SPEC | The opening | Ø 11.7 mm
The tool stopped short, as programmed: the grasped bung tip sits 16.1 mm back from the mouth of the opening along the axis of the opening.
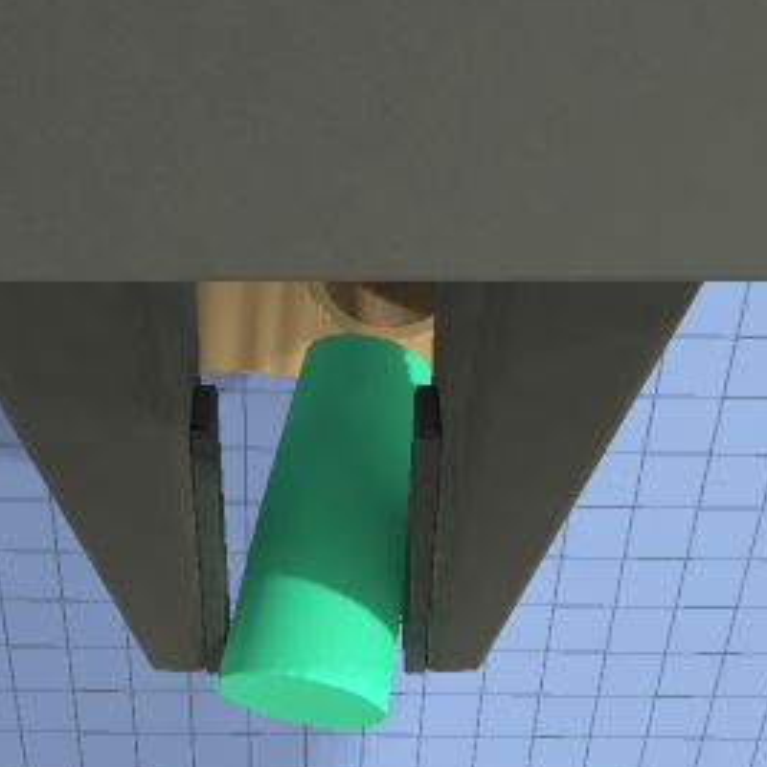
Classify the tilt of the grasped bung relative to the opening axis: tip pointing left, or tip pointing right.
right

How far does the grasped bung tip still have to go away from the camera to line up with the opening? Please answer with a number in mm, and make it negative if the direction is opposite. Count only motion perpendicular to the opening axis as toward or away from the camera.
1.8

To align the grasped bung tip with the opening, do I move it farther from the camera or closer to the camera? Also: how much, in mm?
1.8 mm farther

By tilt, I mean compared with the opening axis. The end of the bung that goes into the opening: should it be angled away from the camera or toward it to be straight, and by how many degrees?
Away from the camera, 26°

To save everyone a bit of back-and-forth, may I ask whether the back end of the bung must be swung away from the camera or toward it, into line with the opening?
Toward
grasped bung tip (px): (367, 366)
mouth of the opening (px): (391, 268)
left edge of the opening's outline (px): (321, 273)
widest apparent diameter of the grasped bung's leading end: 127 px
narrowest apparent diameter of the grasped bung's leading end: 60 px
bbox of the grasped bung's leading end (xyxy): [305, 333, 430, 397]
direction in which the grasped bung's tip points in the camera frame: [0.19, -0.93, 0.30]
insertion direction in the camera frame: [0.00, -0.71, 0.70]
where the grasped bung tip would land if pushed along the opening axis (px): (363, 251)
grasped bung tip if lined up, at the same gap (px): (399, 384)
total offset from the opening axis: 2.9 mm
